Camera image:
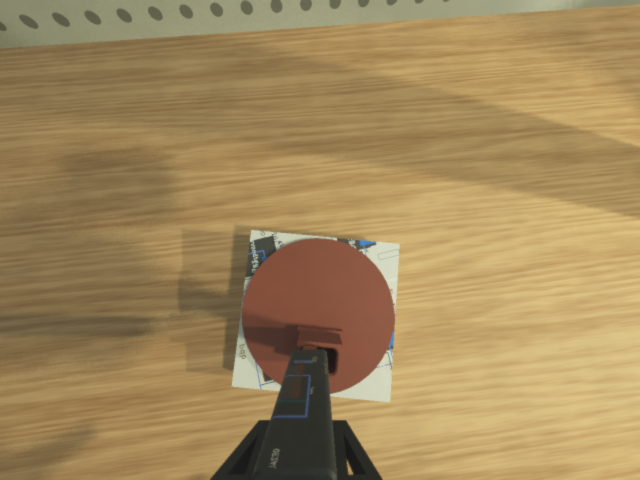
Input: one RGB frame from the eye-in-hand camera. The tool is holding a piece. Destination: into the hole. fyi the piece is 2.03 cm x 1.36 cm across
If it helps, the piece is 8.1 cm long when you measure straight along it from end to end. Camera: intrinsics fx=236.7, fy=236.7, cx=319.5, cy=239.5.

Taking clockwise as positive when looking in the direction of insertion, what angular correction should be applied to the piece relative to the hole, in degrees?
5°
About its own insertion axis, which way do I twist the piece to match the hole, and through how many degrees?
Clockwise, through 5 degrees.
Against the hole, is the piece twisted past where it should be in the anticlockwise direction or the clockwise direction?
anticlockwise
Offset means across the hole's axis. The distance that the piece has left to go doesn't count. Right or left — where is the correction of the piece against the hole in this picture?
Right
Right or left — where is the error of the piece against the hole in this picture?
Left
